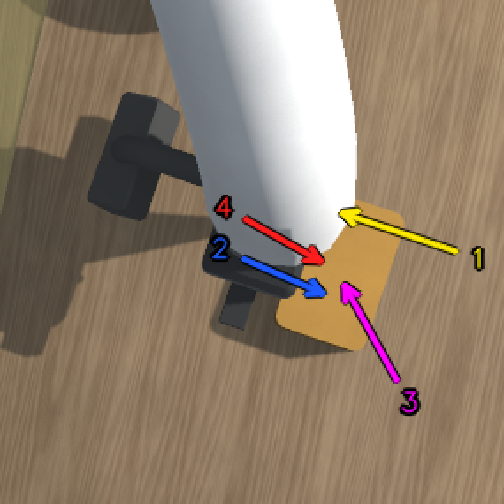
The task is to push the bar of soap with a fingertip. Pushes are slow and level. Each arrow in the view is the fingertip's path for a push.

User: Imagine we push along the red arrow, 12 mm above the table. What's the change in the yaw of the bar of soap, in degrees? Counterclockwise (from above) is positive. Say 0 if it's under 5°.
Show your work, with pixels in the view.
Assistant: The push goes from [245, 219] to [320, 261].
In the view, it goes mostly right.
The center of mass is at [338, 271].
The push's line passes through the center of mass.
Pushing right, through the center of mass, slides it with almost no turn.
Answer: 0
